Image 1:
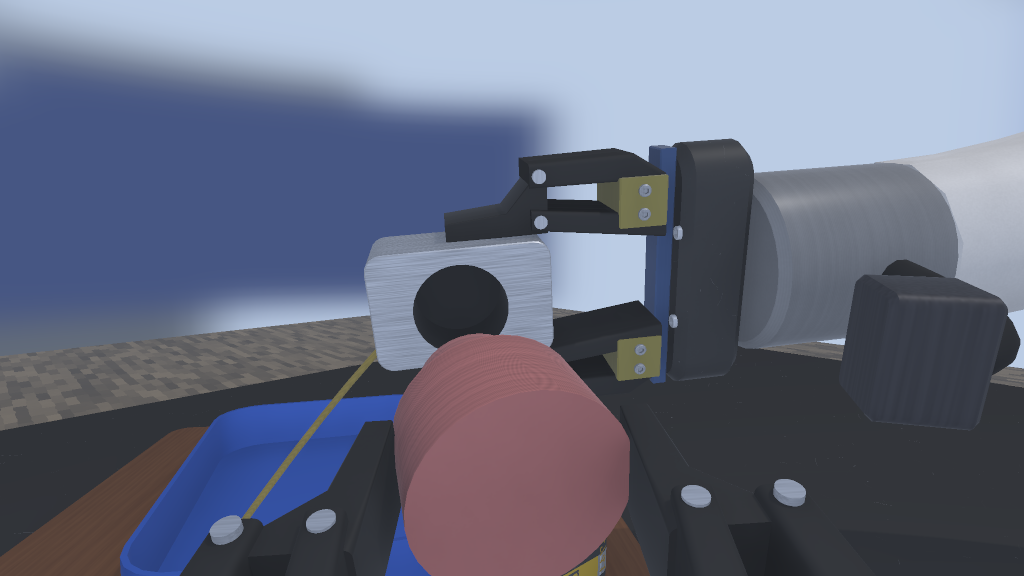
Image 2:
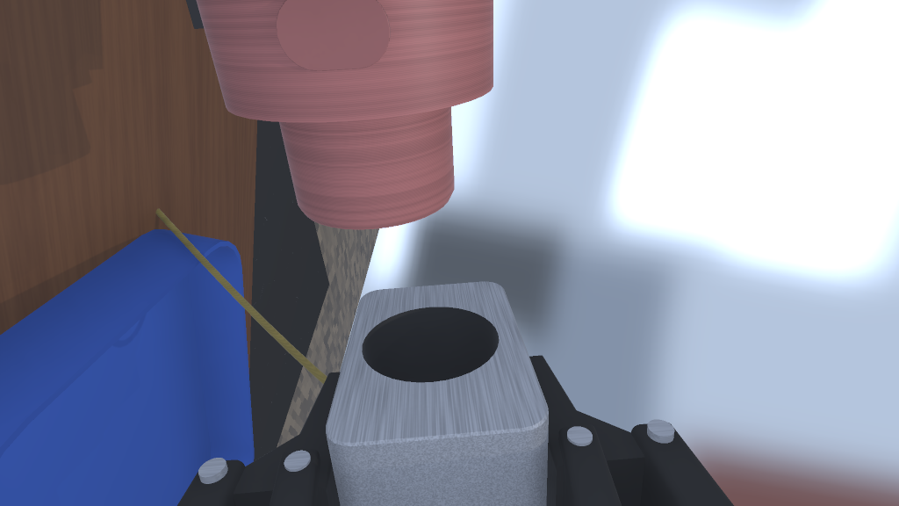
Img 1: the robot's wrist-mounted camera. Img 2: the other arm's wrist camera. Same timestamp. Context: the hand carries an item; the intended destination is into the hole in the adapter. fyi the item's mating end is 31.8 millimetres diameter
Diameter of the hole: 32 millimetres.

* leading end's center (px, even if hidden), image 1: (472, 384)
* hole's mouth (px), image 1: (461, 310)
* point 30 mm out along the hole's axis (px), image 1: (468, 349)
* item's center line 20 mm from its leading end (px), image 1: (490, 422)
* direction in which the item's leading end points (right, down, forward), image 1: [-0.29, -0.31, 0.91]
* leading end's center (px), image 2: (378, 196)
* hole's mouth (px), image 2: (430, 339)
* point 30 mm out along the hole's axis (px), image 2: (420, 217)
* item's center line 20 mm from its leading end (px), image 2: (364, 96)
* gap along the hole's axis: 35.1 mm
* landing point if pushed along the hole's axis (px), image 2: (395, 342)
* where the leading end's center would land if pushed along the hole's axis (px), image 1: (463, 332)
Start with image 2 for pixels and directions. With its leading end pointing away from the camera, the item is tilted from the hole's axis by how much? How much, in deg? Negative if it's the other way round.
8
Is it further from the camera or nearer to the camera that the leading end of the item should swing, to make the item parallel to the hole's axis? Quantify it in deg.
8° nearer
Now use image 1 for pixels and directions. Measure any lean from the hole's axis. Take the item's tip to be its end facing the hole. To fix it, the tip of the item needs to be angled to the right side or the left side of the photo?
It needs to be angled to the right side.
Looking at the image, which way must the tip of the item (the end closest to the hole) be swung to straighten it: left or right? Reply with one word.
right
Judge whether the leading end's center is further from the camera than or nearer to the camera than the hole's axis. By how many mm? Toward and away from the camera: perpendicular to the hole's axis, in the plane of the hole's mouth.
8.2 mm further
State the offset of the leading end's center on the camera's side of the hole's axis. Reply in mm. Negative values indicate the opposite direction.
-8.2
